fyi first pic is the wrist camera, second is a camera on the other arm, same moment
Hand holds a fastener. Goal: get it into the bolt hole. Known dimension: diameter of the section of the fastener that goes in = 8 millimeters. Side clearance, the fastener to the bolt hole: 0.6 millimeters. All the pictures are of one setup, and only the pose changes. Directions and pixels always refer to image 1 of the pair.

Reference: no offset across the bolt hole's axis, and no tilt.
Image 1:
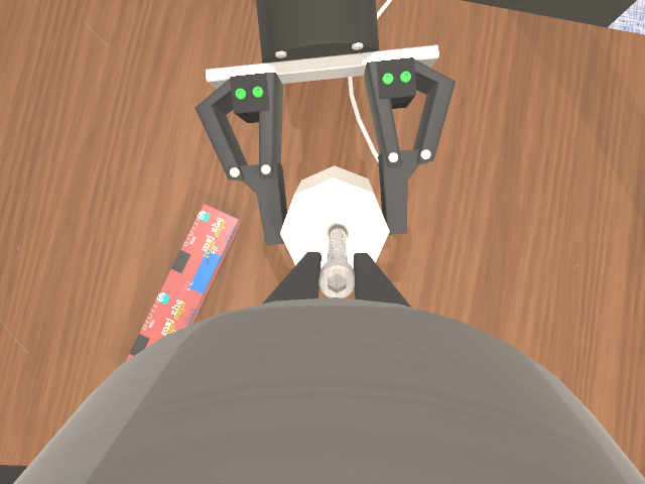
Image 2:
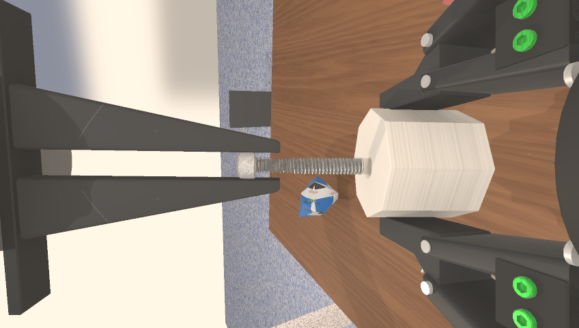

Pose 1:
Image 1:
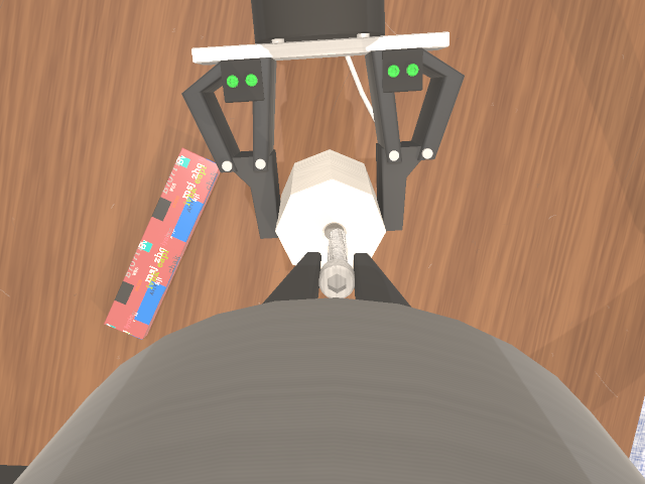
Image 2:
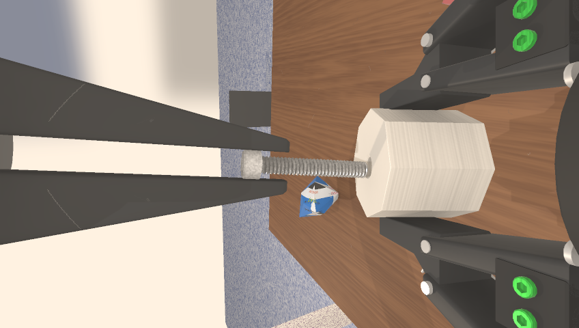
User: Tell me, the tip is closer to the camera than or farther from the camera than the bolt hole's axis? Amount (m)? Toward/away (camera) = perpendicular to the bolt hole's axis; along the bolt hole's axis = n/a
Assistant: 0.0008 m farther
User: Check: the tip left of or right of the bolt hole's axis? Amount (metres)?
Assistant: 0.0015 m right
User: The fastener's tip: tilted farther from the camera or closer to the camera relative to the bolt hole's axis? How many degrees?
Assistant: 13° farther
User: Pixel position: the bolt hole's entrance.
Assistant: [334, 233]
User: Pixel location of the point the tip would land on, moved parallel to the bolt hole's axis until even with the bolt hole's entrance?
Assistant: [337, 234]

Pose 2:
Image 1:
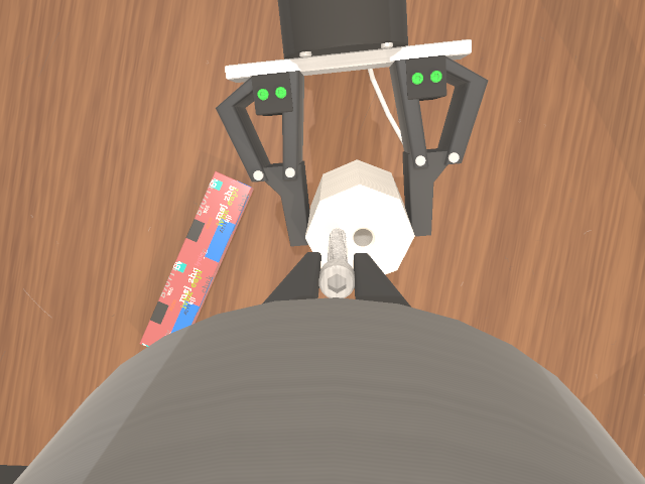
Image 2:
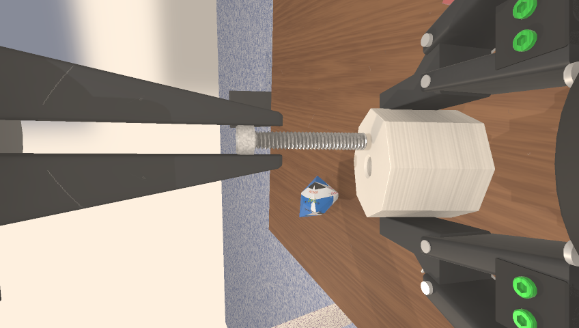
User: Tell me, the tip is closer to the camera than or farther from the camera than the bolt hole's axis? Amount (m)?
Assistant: 0.0033 m closer
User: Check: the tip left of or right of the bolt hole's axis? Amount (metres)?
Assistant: 0.0116 m left
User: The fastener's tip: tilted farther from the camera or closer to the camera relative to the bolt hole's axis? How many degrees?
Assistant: 9° farther
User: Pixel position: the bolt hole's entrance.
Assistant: [363, 238]
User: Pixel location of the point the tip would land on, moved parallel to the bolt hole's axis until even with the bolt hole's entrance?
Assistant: [337, 233]

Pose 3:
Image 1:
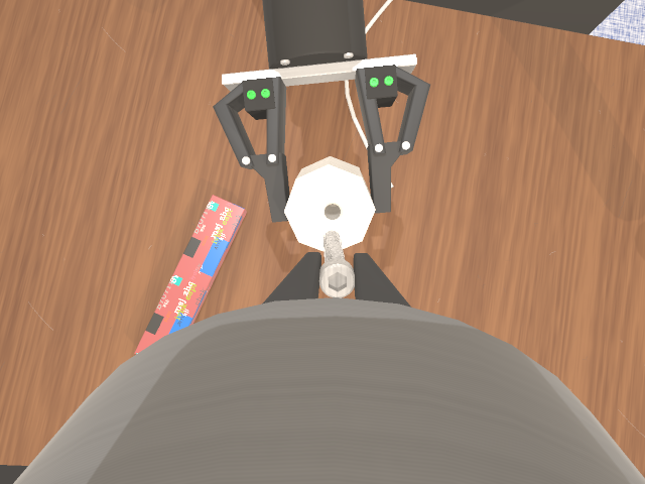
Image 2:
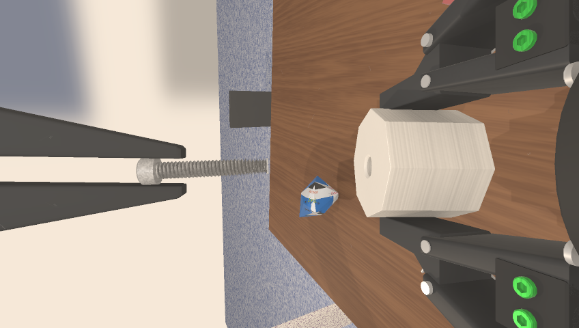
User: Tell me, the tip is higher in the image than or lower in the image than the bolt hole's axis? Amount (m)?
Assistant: 0.0014 m lower
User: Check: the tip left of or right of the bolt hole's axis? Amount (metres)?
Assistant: 0.0005 m right
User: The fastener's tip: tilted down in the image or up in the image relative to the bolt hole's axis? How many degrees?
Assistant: 2° down
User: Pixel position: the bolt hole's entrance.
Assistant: [332, 212]
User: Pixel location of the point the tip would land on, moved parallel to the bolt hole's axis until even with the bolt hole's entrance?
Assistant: [333, 214]
